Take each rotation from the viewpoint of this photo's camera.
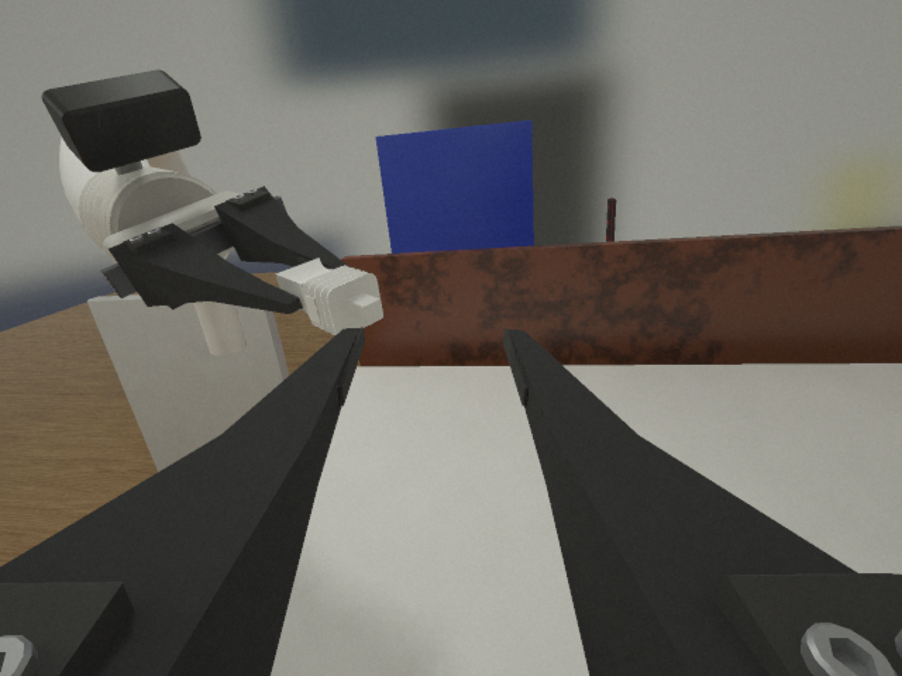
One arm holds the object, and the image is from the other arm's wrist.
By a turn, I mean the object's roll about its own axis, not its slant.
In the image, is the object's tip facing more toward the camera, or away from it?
Toward
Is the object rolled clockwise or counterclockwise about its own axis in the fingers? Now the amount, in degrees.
8° clockwise
